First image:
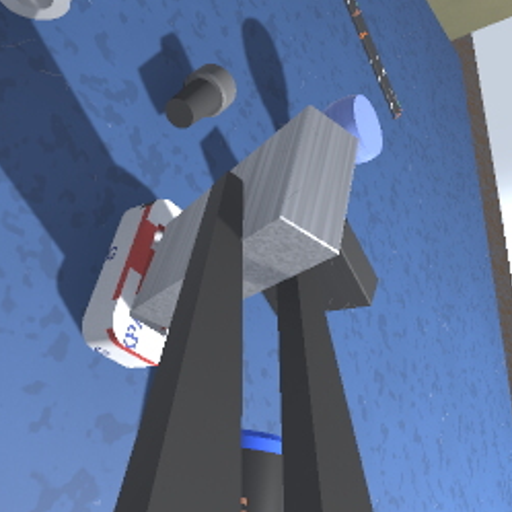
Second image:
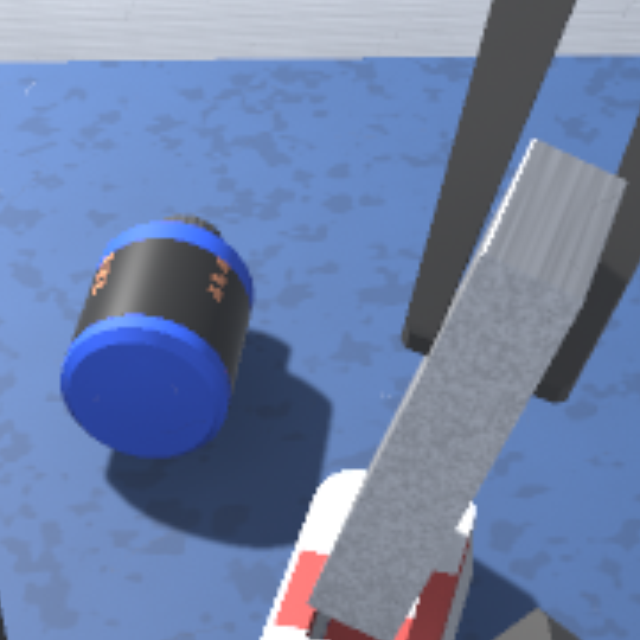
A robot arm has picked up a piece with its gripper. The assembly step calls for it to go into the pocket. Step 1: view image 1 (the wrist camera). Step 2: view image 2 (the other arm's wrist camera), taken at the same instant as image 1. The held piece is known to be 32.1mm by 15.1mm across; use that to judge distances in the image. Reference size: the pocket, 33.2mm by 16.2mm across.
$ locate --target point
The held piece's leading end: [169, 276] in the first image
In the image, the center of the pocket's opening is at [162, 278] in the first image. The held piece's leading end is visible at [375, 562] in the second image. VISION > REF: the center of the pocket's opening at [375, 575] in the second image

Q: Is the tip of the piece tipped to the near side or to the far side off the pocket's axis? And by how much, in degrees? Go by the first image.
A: 17° to the far side

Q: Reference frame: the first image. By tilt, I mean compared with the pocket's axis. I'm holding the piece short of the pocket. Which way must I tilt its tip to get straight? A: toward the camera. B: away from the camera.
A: A
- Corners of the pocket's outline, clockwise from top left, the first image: [159, 222], [190, 247], [165, 337], [128, 315]
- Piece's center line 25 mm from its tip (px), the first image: [207, 251]

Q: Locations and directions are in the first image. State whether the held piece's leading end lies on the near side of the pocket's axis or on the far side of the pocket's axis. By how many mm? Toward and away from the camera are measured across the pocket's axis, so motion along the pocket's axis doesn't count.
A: 0.2 mm to the far side
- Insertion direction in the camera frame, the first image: [-0.80, 0.23, 0.56]

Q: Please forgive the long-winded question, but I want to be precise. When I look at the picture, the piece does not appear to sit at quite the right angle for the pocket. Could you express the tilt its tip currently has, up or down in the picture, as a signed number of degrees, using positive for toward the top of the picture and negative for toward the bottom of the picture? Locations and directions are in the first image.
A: -11°
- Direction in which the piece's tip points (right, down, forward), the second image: [-0.28, 0.68, 0.68]

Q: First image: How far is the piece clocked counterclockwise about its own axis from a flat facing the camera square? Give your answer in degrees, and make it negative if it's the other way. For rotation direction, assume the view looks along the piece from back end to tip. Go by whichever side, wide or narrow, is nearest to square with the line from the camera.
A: 32
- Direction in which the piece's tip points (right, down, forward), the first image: [-0.54, 0.38, 0.75]

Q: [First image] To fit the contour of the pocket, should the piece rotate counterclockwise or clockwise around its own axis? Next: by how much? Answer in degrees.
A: 3° counterclockwise

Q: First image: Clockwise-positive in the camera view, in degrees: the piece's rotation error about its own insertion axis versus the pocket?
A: 3°
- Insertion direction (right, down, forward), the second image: [0.06, 0.76, 0.65]
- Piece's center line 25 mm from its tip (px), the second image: [428, 461]
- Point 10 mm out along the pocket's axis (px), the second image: [375, 532]
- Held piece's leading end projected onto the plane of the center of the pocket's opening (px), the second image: [375, 576]
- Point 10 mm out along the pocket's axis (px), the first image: [184, 273]
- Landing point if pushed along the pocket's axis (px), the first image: [162, 277]

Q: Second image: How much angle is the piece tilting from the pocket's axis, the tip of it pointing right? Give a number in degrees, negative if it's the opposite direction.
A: -20

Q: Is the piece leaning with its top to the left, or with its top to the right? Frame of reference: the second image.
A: Top to the right
